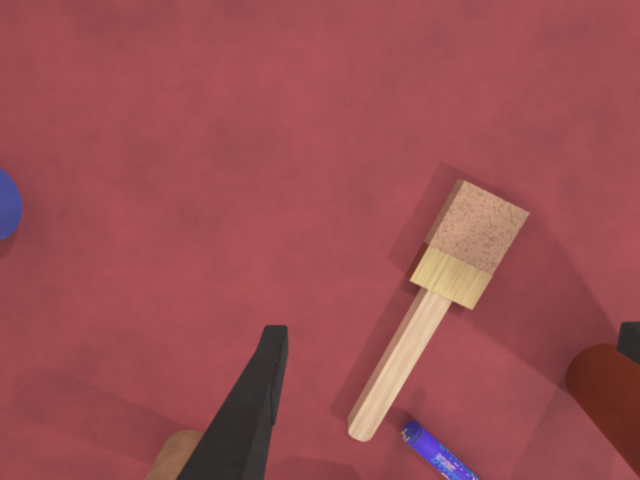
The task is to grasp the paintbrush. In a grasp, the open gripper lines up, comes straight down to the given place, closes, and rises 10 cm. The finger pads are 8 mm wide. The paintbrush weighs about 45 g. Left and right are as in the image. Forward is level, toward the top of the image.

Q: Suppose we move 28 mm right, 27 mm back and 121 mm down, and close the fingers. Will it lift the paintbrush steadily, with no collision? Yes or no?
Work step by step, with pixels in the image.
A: Open fingertips: (348, 289) and (510, 288)
Their height above the table: 7 mm
Way in: clear.
The fingers overlap it by 6 mm from their tips.
Width at the pads: 42 mm
Once gripped, the pads press on it about 20° from head-on.
Weight: about 45 g
Center of mass: (434, 297), 11 mm horizontally from the middle of where it's gripped
The pads can hold that.
Answer: Yes
